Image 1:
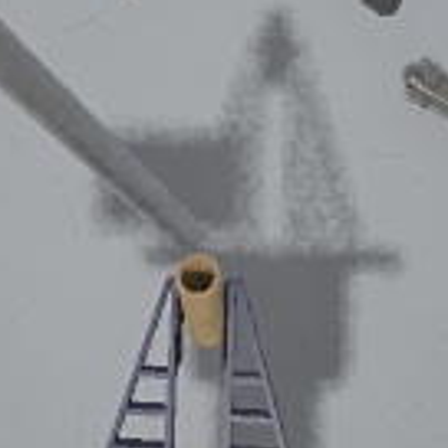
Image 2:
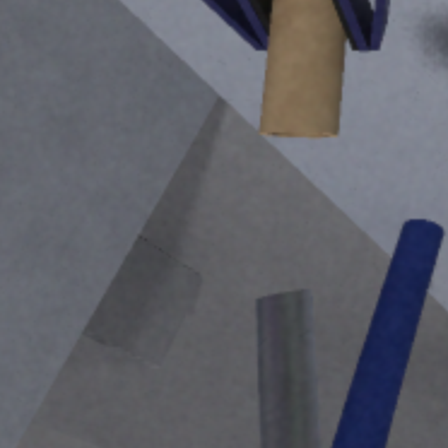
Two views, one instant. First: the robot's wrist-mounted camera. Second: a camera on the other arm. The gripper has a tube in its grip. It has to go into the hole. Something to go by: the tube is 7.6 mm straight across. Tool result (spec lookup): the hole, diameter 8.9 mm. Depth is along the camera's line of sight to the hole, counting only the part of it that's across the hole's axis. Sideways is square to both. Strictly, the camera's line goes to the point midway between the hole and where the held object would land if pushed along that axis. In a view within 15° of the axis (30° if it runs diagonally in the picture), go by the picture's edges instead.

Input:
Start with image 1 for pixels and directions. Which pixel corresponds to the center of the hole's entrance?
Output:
(197, 275)
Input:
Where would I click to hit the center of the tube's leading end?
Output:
(189, 236)
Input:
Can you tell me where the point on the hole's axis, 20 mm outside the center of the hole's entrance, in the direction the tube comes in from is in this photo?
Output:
(190, 243)
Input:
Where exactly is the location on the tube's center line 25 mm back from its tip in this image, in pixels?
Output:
(153, 202)
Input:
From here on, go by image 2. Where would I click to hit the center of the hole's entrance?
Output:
(299, 135)
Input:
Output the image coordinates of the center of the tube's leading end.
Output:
(284, 294)
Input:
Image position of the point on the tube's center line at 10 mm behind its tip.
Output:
(287, 367)
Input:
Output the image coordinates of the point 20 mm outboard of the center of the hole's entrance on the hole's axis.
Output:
(286, 270)
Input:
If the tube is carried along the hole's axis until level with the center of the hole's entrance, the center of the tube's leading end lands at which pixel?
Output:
(299, 135)
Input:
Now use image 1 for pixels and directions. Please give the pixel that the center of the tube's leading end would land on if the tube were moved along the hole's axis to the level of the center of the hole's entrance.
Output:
(198, 275)
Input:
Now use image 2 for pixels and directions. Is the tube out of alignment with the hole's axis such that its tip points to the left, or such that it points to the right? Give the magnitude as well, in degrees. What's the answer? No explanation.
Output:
8° left
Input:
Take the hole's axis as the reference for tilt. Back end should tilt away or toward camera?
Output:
away
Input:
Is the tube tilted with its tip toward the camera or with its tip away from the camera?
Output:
It's tilted 12° with its tip away from the camera.
